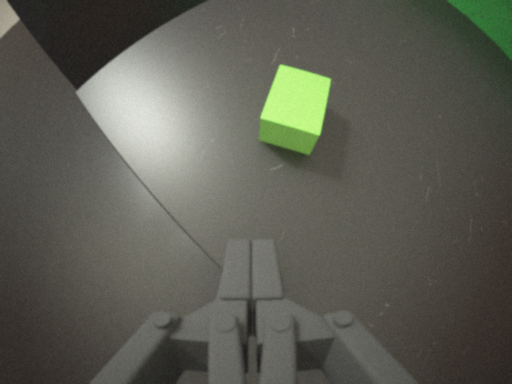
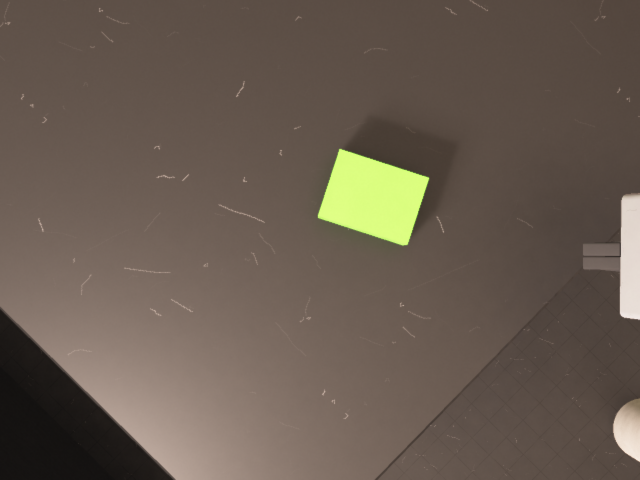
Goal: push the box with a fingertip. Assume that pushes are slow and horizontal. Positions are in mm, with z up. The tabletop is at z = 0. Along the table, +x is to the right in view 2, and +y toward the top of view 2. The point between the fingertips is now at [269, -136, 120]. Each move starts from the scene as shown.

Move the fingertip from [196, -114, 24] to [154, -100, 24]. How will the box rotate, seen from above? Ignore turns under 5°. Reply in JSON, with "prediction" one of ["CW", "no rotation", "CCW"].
{"prediction": "no rotation"}

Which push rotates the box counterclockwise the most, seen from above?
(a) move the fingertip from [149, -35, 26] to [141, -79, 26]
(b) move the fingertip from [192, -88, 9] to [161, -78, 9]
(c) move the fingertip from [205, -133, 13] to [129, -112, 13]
(b)

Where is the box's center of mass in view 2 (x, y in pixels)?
[372, 198]

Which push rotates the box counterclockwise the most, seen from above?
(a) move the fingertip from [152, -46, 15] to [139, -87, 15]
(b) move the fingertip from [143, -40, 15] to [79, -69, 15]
(b)

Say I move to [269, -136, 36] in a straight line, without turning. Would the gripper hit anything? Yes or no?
No

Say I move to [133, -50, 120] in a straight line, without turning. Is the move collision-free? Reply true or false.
true
